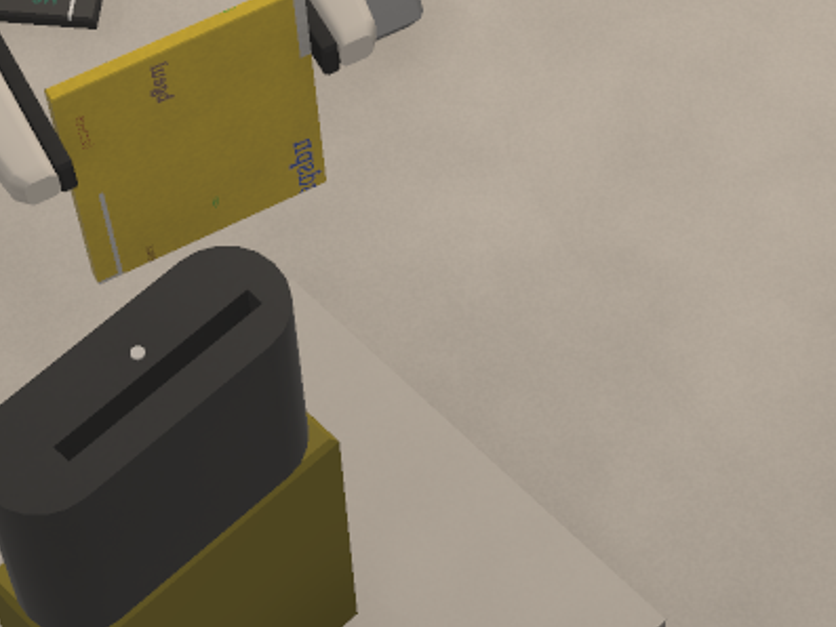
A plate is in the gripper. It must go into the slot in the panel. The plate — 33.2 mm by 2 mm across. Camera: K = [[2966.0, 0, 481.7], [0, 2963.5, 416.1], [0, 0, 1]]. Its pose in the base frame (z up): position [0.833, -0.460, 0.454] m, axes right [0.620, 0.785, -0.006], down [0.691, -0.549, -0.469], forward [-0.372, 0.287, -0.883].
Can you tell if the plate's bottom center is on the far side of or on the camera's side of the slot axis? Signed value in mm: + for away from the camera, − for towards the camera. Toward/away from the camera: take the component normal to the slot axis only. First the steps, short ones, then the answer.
Bottom at (210, 227), slot at (159, 374)
Gap along the axis ≈ 11.9 mm
Pushed straight in, it lands at (218, 274)
Its miss has a component of 87.9 px away from the camera
Scale that way ≈ 6.44 px/mm
Offset = 87.9 / 6.44 = 13.6 mm
=> +13.6

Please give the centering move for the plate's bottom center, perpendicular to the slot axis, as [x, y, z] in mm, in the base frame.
[7.7, -15.2, 0.0]

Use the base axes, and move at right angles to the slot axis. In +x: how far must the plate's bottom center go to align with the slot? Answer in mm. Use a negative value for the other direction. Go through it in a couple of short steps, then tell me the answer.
Move right ≈ -10.2 mm, along [0.45, 0.89, 0.00]
Move away from the camera ≈ -13.6 mm, along [-0.89, 0.45, 0.00]
x: -10.2 × 0.45 + -13.6 × -0.89 = 7.5 mm
=> +7.5

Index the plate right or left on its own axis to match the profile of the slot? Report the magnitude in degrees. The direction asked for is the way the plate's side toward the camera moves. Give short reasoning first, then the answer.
Across its bottom, its midline runs from (95, 280) to (323, 176)
Matched to the slot, that would run from (115, 305) to (303, 152)
So it's rolled about 16° left
=> Right, 16°

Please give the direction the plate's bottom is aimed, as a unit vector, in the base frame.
[0.00, 0.02, -1.00]

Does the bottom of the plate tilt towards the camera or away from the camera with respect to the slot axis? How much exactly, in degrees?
Away, 1°

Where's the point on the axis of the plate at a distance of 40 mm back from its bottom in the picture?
(178, 56)

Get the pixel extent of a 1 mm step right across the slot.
7.6

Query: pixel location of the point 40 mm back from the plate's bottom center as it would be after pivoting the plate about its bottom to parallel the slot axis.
(181, 52)
